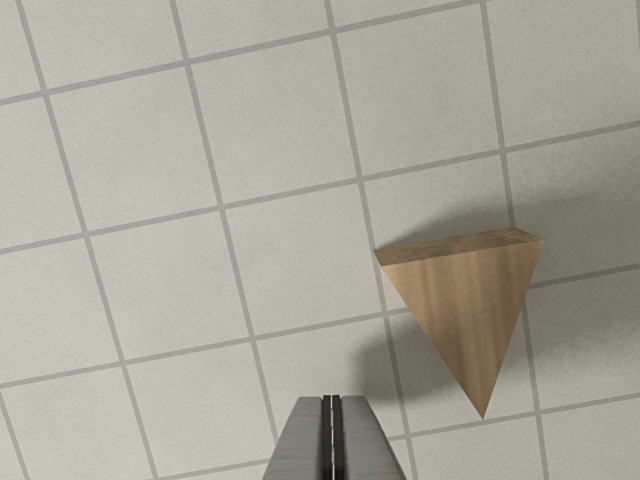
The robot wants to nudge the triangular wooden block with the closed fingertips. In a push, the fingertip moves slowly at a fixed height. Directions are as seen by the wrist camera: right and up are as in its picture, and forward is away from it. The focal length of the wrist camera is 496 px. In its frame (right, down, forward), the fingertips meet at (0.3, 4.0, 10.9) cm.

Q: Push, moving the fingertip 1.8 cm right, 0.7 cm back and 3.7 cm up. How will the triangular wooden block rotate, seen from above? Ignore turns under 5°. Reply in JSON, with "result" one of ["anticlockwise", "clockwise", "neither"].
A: {"result": "clockwise"}

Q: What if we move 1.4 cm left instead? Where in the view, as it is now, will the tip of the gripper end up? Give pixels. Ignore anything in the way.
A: (269, 423)
